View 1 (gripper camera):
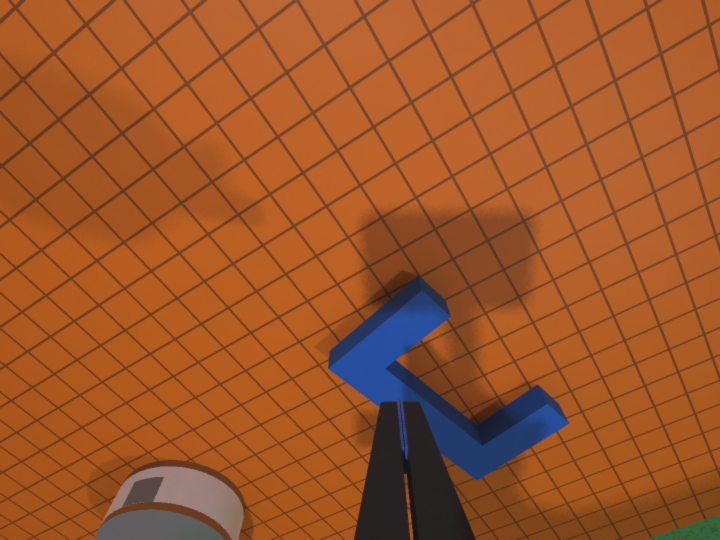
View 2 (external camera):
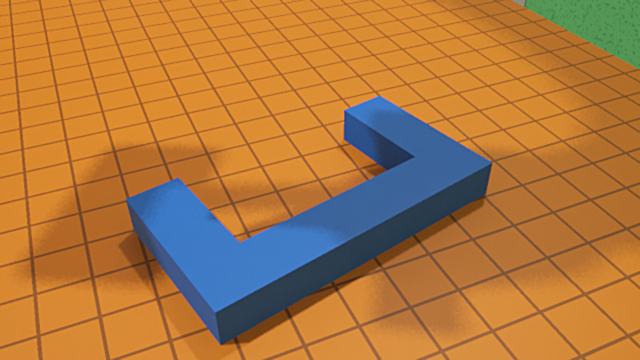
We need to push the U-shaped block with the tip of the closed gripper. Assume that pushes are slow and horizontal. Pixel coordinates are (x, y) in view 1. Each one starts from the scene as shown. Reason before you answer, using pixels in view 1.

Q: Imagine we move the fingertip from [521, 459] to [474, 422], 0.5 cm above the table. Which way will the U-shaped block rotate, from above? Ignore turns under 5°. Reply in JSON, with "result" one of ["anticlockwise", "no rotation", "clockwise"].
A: Center of mass: [438, 395]
The line of the push goes through the center of mass.
That leaves almost no lever to turn it.
Answer: {"result": "no rotation"}

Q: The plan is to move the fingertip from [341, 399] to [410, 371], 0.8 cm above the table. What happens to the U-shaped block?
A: Center of mass: [438, 395]
Looking along the push, its line passes 2.4 cm left of the center of mass.
Pushing on the left turns it clockwise.
Answer: It slides, and turns clockwise by about 20° (seen from above).

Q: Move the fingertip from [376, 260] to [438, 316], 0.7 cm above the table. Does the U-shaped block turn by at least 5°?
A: Center of mass: [438, 395]
Looking along the push, its line passes 3.5 cm left of the center of mass.
Pushing on the left turns it clockwise.
Answer: Yes

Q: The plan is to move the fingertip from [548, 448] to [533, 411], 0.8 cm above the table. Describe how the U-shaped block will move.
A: Center of mass: [438, 395]
Looking along the push, its line passes 4.5 cm right of the center of mass.
Pushing on the right turns it counterclockwise.
Answer: It slides, and turns counterclockwise by about 10° (seen from above).

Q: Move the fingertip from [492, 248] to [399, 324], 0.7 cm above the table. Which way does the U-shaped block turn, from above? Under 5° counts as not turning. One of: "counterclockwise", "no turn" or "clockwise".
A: Center of mass: [438, 395]
Looking along the push, its line passes 5.1 cm right of the center of mass.
Pushing on the right turns it counterclockwise.
Answer: counterclockwise

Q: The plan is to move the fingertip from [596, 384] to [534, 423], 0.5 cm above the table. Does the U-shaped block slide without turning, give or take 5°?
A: Center of mass: [438, 395]
Looking along the push, its line passes 6.0 cm left of the center of mass.
Pushing on the left turns it clockwise.
Answer: No.

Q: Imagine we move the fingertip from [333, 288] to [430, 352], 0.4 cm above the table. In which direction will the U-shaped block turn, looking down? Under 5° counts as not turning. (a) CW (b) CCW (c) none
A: Center of mass: [438, 395]
Looking along the push, its line passes 1.9 cm left of the center of mass.
Pushing on the left turns it clockwise.
Answer: a

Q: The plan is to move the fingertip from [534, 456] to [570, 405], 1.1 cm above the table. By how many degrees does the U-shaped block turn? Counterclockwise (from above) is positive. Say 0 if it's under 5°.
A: Center of mass: [438, 395]
Looking along the push, its line passes 7.3 cm right of the center of mass.
Pushing on the right turns it counterclockwise.
Answer: 12
